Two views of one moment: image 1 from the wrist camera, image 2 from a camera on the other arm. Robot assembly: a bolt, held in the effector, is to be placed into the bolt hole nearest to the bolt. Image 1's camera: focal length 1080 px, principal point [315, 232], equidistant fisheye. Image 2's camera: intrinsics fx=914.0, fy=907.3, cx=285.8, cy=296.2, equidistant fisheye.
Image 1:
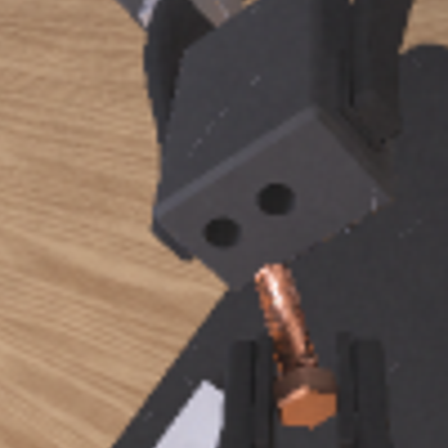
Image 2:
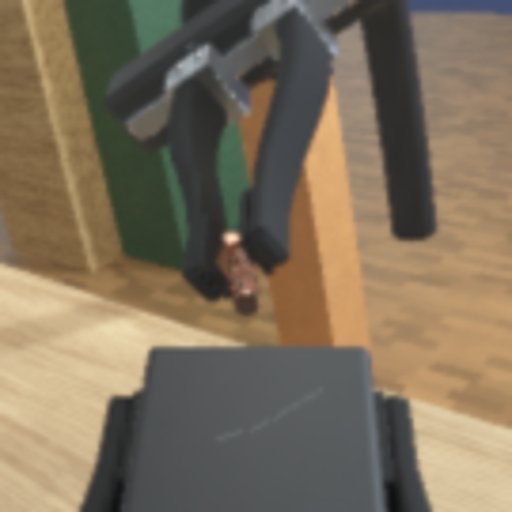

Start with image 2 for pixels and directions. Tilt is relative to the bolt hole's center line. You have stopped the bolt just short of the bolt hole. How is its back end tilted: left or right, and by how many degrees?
Left, 5°
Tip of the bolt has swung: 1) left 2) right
2
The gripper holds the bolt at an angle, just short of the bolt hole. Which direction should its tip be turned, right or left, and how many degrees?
Left, 5 degrees
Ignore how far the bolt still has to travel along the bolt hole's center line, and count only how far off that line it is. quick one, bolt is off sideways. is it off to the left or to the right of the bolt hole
to the left
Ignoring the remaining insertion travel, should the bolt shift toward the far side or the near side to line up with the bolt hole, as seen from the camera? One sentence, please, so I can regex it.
It should shift toward the far side.
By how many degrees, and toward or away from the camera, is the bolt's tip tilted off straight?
13 degrees, toward the camera.
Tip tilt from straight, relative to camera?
13° toward the camera.
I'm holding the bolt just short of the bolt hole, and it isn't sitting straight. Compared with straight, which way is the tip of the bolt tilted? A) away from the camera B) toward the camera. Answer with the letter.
B
